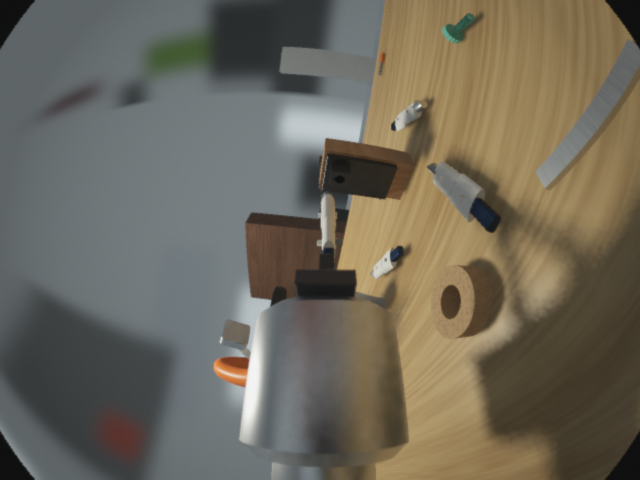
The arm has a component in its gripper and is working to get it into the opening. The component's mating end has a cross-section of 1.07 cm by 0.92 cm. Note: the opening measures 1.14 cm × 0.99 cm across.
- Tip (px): [327, 195]
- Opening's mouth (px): [339, 179]
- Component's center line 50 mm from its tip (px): [328, 233]
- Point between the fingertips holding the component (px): [325, 265]
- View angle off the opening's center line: 36 degrees
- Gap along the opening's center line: 2.9 cm
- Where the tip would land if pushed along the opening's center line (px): [328, 177]

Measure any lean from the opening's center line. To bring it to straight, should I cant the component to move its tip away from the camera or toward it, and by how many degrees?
Tip toward the camera, 7°

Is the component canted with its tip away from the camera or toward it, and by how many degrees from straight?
Tip away from the camera, 7°

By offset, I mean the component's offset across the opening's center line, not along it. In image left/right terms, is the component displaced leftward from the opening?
Yes

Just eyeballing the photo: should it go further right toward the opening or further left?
It should go further right.

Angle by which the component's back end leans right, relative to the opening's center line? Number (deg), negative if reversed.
1

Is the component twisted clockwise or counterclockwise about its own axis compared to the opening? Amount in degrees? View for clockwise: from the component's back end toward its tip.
Counterclockwise, 8 degrees
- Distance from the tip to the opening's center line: 1.2 cm
